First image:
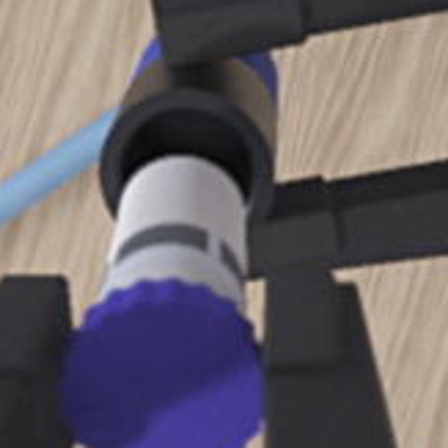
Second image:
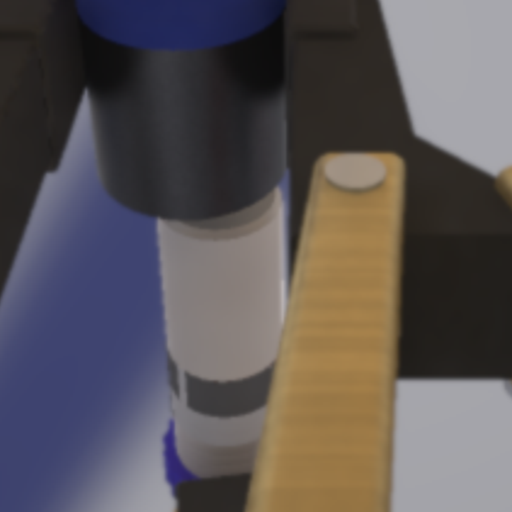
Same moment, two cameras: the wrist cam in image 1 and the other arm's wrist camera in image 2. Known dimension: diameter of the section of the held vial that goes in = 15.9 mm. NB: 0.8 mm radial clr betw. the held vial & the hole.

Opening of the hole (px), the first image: (187, 177)
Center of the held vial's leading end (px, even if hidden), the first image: (183, 214)
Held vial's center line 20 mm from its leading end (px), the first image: (176, 275)
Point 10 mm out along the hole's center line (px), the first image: (181, 203)
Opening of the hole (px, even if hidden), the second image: (193, 157)
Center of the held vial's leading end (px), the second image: (218, 194)
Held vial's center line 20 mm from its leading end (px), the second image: (224, 314)
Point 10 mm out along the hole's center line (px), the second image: (197, 221)
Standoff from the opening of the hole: 6.2 mm
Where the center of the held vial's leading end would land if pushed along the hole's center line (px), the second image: (217, 154)
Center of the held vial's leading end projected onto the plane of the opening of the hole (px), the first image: (186, 198)
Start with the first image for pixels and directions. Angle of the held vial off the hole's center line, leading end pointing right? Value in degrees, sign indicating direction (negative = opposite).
-2
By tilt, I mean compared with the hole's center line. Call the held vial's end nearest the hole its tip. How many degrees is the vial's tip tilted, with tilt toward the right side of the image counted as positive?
-2°
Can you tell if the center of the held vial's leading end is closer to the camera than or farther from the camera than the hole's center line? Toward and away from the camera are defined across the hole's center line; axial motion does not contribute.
Farther
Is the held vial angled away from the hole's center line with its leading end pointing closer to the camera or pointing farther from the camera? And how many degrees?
1° farther
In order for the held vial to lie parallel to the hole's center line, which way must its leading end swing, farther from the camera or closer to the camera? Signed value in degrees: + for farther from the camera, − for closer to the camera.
-1
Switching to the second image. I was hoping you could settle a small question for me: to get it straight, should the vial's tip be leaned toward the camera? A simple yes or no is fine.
Yes
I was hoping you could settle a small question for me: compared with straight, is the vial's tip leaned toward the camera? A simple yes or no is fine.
No
